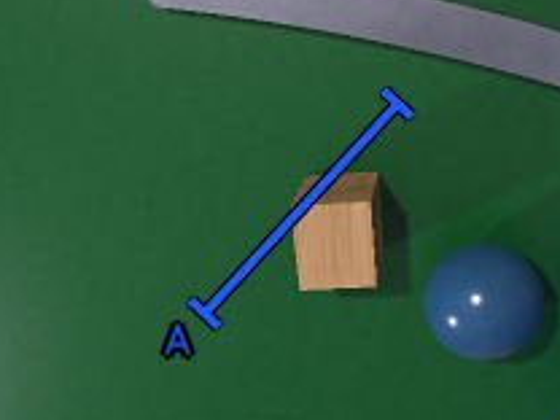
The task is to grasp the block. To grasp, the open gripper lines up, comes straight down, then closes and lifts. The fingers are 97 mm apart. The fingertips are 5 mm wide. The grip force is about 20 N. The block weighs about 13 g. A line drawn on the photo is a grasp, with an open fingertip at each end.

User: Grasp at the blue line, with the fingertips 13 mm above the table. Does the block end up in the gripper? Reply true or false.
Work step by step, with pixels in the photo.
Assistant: Open fingertips: (204, 313) and (397, 103)
Way in: clear.
The fingers overlap it by 19 mm from their tips.
They meet a corner or a slope.
That's too steep for friction to hold.
Answer: false
